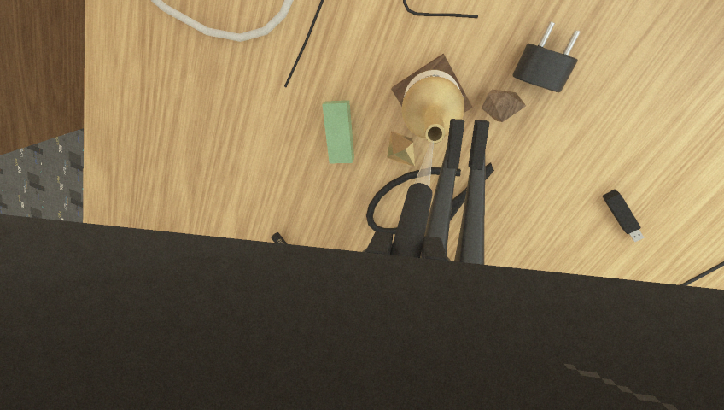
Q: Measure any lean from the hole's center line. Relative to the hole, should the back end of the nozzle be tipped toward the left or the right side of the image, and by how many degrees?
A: Toward the right side, 9 degrees
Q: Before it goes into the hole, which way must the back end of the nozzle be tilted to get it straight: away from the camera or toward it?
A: The back end must be tilted 12° toward the camera.
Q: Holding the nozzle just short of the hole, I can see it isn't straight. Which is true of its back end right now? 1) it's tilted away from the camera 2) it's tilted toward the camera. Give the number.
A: 1
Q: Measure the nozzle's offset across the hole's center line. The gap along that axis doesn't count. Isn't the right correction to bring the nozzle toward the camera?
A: No
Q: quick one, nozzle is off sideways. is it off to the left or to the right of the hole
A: to the left
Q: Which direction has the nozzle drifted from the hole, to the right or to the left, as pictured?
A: It has drifted to the left.
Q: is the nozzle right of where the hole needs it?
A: no
